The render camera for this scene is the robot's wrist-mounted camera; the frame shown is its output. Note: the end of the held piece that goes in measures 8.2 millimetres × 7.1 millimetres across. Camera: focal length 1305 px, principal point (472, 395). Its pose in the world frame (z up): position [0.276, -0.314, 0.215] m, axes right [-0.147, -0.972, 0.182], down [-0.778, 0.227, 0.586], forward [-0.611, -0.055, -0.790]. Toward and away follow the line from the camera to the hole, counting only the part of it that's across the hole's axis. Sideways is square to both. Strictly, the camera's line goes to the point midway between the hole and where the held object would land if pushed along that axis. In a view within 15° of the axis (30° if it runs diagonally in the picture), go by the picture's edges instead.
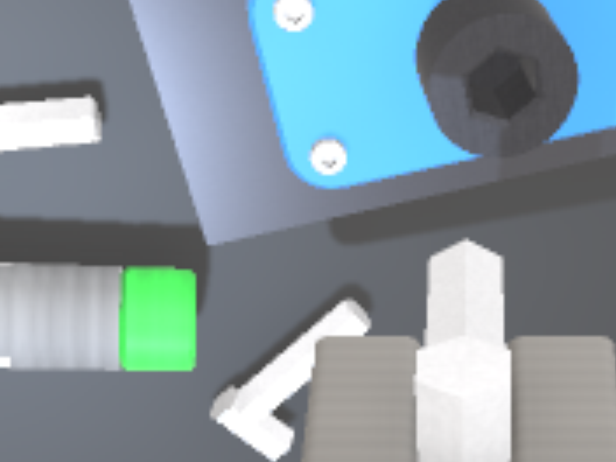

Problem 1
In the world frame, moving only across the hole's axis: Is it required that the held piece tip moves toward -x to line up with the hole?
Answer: no

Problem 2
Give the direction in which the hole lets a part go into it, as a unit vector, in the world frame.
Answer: [0.00, 0.00, -1.00]

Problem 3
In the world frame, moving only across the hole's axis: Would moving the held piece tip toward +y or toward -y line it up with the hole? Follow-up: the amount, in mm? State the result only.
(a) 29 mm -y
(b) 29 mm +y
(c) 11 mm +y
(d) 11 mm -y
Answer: d

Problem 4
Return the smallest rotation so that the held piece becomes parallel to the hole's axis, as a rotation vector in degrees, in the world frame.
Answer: [10, -2, 0]

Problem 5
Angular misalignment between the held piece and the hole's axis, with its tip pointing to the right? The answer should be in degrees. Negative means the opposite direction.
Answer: 9.7

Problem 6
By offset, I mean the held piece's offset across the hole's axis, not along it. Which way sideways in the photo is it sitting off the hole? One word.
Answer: left

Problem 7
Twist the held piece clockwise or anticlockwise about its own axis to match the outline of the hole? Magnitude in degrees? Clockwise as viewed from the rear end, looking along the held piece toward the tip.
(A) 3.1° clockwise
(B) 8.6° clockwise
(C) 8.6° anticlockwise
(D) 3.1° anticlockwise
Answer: C

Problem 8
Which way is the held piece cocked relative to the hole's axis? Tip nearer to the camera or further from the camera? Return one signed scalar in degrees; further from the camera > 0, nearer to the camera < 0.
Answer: 4.1

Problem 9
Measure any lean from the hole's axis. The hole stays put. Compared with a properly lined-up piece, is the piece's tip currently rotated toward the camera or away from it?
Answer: The tip is rotated 4.1° away from the camera.

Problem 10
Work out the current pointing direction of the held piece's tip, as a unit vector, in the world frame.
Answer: [-0.03, -0.18, -0.98]

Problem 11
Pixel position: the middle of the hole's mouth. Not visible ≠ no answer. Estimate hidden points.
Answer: (504, 88)

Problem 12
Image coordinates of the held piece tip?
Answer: (465, 272)

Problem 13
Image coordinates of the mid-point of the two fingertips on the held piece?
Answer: (464, 403)

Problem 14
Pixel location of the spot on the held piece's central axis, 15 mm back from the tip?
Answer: (465, 357)

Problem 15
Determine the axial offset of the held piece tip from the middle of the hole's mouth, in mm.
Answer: 33 mm

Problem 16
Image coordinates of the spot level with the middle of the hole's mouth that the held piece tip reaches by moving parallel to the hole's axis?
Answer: (417, 133)

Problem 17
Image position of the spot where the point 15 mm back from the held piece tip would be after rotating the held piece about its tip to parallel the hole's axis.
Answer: (495, 356)
